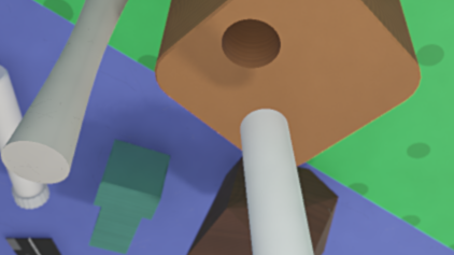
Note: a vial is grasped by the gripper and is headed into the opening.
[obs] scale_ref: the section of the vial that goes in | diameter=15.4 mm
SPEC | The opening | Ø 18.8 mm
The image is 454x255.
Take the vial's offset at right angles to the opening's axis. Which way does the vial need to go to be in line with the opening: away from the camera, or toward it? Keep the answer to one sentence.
It needs to go toward the camera.

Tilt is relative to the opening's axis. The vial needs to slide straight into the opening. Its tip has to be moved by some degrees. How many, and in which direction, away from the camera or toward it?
4 degrees, toward the camera.

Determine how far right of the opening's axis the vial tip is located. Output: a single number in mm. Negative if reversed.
5

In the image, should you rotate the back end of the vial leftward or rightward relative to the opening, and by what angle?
Leftward, 6°

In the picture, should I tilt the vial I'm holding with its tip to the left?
No

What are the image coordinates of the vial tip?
(263, 126)

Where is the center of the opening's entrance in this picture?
(251, 44)

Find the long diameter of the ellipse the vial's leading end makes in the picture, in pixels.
43

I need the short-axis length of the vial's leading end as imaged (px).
33

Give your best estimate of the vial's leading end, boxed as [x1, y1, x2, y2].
[242, 109, 284, 142]

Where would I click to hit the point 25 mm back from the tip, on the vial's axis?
(271, 179)

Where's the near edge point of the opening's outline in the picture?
(251, 19)

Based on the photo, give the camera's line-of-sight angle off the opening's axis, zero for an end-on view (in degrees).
35

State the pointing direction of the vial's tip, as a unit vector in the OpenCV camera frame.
[-0.14, -0.65, 0.75]

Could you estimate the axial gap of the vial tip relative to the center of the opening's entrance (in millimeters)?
14

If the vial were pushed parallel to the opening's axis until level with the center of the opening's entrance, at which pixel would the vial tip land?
(264, 97)
